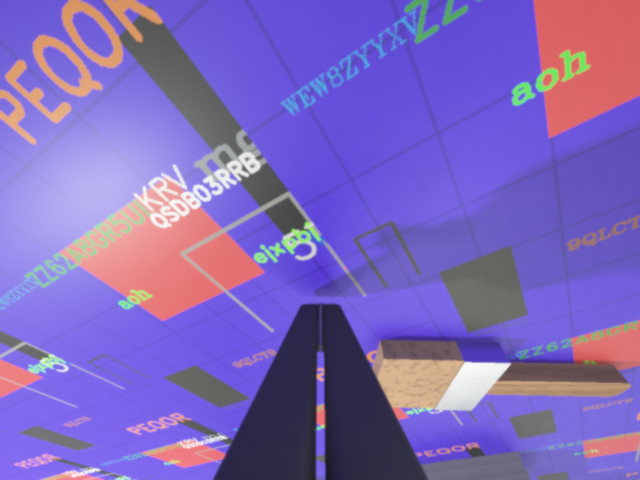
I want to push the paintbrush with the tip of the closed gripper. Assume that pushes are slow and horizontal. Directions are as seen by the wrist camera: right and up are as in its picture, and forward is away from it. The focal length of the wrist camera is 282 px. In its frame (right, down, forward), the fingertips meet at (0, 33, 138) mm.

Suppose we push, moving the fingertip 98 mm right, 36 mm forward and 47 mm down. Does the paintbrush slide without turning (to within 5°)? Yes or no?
Yes

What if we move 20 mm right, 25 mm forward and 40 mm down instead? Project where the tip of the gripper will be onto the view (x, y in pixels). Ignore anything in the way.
(355, 365)

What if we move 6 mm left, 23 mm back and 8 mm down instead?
(306, 338)

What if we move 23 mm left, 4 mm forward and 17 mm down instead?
(274, 337)

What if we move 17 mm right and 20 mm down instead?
(355, 347)

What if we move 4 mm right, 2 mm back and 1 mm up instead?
(328, 306)
